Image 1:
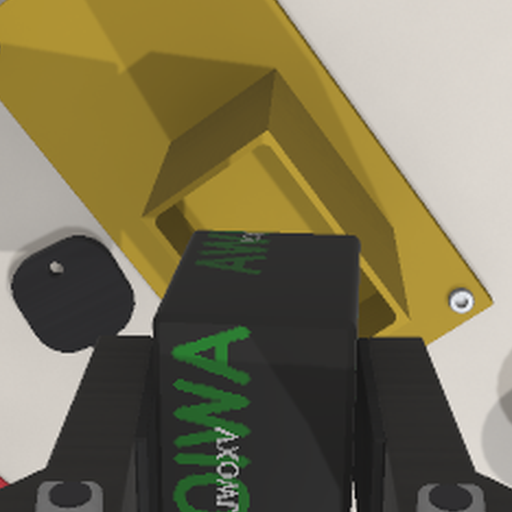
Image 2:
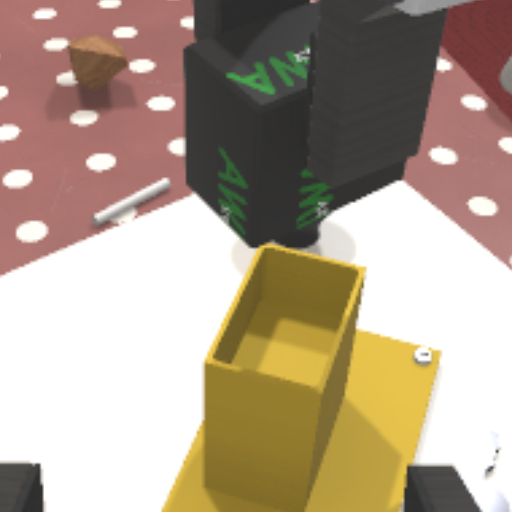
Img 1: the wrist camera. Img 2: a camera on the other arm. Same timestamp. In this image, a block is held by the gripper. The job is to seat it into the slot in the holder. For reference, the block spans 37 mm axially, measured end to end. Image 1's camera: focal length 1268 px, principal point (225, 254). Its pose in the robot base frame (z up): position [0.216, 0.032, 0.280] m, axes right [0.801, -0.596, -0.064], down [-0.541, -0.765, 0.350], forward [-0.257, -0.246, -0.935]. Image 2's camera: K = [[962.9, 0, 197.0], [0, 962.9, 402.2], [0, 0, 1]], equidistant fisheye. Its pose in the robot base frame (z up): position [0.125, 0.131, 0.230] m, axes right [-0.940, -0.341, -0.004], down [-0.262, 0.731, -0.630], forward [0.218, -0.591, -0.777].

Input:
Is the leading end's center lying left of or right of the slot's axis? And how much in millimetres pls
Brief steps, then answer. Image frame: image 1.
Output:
Leading end at (274, 358), slot at (276, 270)
Gap along the axis ≈ 41.1 mm
Pushed straight in, it lands at (280, 265)
Its miss has a component of 3.6 px right
Scale that way ≈ 5.34 px/mm
Offset = 3.6 / 5.34 = 0.7 mm
=> 0.7 mm right

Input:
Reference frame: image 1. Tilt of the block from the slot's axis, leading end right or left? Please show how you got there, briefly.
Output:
Leading end at (274, 358)
30 mm back along its center line: (256, 446)
If it were straight, that would be at (268, 453)
The difference has a component of 12.0 px left
At about 7.43 px/mm, that's 12.0 / 7.43 = 1.6 mm
Its rear end leans asin(1.6 / 30) = 3° that way, so its leading end points right
=> right

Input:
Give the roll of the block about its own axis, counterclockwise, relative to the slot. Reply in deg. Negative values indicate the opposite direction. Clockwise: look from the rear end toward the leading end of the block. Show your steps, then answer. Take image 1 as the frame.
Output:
Across its leading end, its midline runs from (199, 355) to (350, 362)
Matched to the slot, that would run from (214, 396) to (336, 319)
So it's rolled about 36° clockwise
=> -36

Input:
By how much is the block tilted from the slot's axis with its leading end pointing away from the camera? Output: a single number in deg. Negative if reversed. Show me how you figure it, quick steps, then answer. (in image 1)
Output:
If it were straight, the block would be seen about 25° from end-on
It's seen about 24° from end-on
Its rear end leans 25 - 24 = 1° towards the camera, so its leading end points away from the camera
=> 1
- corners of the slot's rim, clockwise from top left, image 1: (151, 220), (266, 140), (399, 319), (286, 390)
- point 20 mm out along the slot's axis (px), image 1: (273, 311)
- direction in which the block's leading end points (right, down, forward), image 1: [0.12, -0.32, 0.94]
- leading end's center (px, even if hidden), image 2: (295, 181)
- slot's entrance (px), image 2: (289, 312)
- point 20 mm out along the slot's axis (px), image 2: (294, 252)
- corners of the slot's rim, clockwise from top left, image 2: (264, 246), (360, 269), (317, 387), (211, 359)
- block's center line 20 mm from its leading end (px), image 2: (302, 109)
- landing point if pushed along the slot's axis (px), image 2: (284, 311)
